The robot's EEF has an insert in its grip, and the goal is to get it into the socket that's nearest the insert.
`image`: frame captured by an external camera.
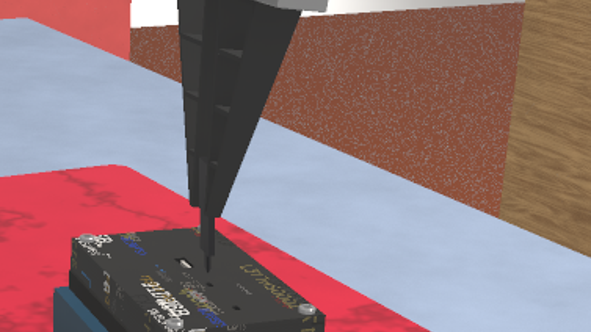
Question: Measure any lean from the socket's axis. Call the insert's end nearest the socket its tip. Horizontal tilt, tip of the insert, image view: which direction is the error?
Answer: Right

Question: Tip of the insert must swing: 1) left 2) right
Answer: 1

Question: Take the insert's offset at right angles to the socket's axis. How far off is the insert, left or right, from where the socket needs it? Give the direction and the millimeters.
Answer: 1.1 mm left

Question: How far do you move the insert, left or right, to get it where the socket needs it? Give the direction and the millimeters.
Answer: 1.1 mm right

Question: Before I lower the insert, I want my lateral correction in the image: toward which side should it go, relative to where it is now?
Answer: The right.

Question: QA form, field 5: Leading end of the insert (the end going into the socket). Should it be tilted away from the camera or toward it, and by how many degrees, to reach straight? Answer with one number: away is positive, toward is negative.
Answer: -7°

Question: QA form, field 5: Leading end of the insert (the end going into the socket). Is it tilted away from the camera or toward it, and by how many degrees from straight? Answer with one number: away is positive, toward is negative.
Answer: 7°

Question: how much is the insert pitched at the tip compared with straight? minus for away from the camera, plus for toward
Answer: -7°
